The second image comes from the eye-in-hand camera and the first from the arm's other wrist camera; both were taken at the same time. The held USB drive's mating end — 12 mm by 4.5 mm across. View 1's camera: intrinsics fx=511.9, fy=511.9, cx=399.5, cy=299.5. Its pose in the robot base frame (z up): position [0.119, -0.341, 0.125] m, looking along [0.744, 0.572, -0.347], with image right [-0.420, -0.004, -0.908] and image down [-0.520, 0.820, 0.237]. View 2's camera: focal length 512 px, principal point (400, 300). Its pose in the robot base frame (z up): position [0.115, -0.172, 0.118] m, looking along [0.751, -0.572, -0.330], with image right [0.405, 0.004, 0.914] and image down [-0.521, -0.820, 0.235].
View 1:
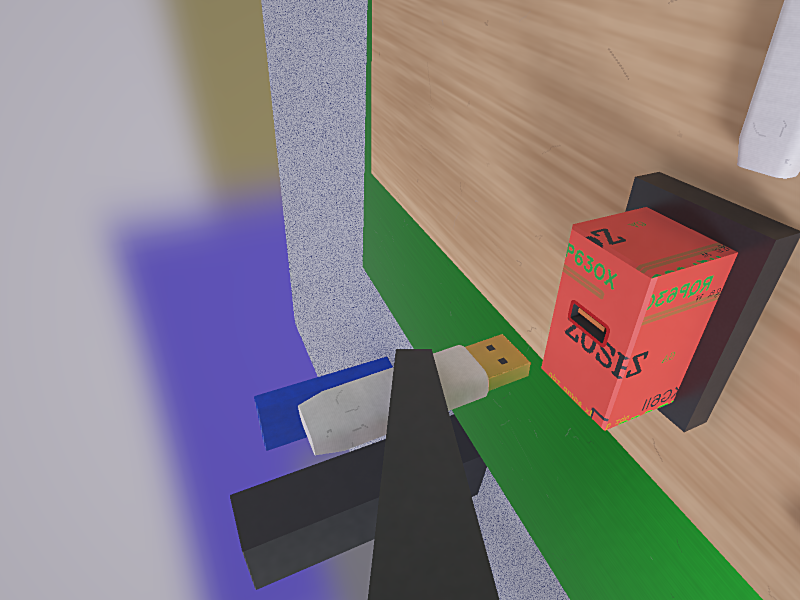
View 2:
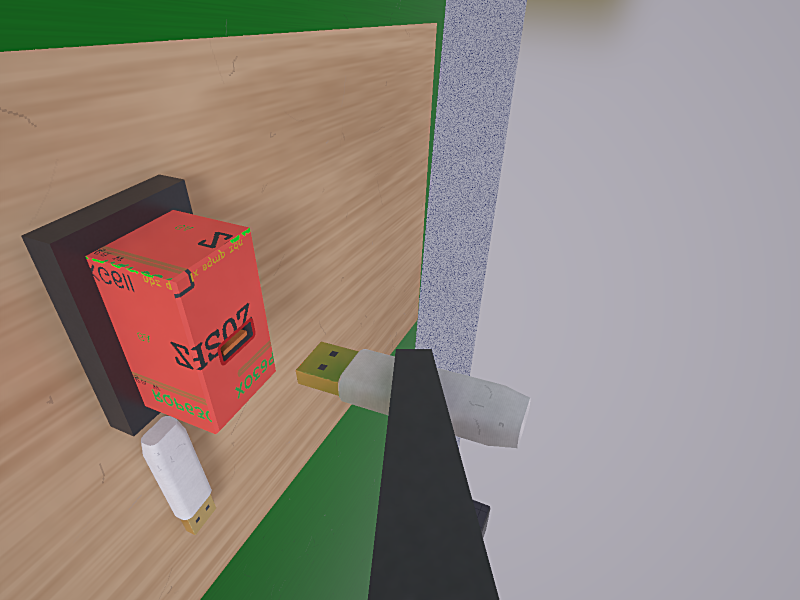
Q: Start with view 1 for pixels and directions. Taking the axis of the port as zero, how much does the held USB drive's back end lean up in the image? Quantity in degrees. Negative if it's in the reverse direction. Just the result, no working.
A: -1.4
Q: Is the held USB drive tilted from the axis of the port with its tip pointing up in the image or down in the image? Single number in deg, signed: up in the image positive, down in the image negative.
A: 1.4
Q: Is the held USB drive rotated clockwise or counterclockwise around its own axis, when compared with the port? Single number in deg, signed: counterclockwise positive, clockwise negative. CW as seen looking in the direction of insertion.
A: 0.0
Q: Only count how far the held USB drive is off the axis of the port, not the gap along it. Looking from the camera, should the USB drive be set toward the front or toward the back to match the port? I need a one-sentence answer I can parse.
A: It should be set toward the front.
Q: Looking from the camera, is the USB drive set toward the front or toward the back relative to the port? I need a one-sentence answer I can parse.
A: It is set toward the back.
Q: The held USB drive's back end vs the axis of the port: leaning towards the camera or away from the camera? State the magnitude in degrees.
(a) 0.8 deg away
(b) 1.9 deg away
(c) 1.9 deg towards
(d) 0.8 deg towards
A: b
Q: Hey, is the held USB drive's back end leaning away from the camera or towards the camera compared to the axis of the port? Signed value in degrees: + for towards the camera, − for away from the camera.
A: -1.9
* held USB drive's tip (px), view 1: (515, 354)
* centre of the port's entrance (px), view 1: (587, 323)
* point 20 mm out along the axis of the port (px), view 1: (525, 343)
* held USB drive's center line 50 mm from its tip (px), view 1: (321, 424)
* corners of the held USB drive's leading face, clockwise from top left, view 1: (502, 333), (531, 362), (529, 376), (501, 346)
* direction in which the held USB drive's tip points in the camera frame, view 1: [0.91, -0.27, 0.32]
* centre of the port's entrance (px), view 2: (237, 341)
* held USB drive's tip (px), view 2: (309, 361)
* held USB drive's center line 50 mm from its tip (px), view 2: (508, 417)
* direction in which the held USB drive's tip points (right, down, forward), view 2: [-0.92, -0.20, 0.35]
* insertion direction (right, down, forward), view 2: [-0.91, -0.23, 0.33]
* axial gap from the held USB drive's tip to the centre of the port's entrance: 23 mm
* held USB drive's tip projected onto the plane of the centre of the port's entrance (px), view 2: (234, 337)
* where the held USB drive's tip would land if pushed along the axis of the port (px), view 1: (588, 330)
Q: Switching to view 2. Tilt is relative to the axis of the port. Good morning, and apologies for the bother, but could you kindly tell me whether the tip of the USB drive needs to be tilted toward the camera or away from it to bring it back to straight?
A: Toward
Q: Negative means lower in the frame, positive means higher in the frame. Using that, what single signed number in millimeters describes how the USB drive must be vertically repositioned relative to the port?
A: -1 mm
